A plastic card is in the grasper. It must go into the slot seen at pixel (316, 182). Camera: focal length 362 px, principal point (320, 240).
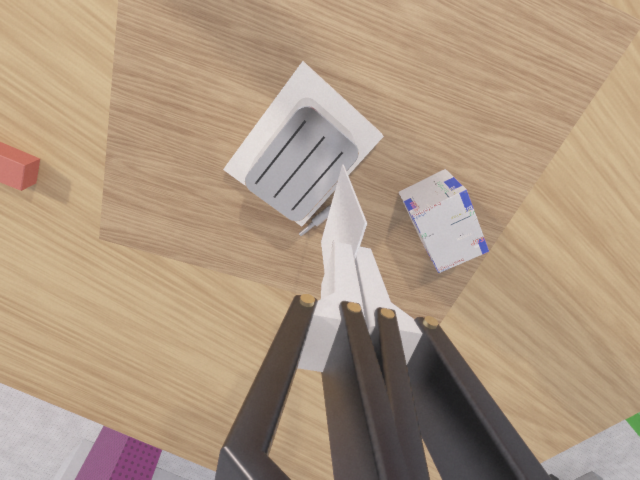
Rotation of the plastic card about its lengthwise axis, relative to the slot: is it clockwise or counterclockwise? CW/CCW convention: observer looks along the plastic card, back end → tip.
Counterclockwise

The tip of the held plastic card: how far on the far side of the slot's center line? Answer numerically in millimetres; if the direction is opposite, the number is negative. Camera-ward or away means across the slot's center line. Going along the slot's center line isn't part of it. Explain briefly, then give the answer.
Tip at (331, 205), slot at (316, 182)
Gap along the axis ≈ 25.0 mm
Pushed straight in, it lands at (330, 190)
Its miss has a component of 9.5 px to the far side
Scale that way ≈ 1.36 px/mm
Offset = 9.5 / 1.36 = 7.0 mm
=> 7.0

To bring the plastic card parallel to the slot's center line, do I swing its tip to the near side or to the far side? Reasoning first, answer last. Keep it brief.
If it were straight, the plastic card would be seen about 24° from end-on
It's seen about 22° from end-on
Its back end leans 24 - 22 = 2° to the near side, so its tip points to the far side
=> Near side

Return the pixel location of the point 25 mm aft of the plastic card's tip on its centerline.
(335, 221)

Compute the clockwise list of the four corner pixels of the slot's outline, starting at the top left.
(340, 152), (342, 153), (293, 210), (291, 209)

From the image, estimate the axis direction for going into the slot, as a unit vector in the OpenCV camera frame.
[-0.02, -0.48, 0.87]

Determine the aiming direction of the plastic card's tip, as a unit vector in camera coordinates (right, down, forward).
[-0.05, -0.46, 0.89]

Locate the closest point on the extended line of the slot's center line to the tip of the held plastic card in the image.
(316, 196)

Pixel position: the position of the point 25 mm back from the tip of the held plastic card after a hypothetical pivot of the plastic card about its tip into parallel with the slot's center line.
(334, 222)
